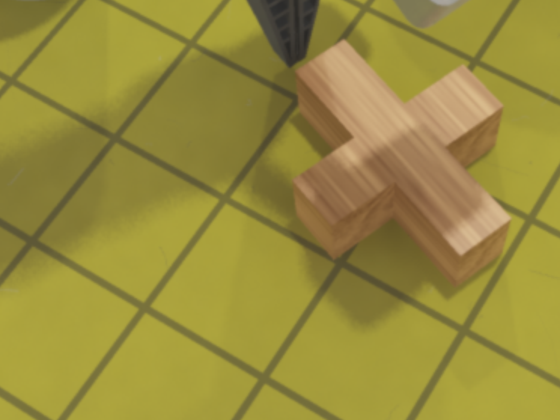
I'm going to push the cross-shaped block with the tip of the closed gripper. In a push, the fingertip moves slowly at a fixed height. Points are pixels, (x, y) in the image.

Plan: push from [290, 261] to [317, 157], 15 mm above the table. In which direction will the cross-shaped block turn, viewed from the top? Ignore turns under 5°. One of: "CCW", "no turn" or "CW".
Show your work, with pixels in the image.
In the image, it goes mostly up.
The center of mass is at [398, 161].
The push's line passes left of the center of mass.
Pushing up, left of the center of mass, turns it clockwise.
Answer: CW
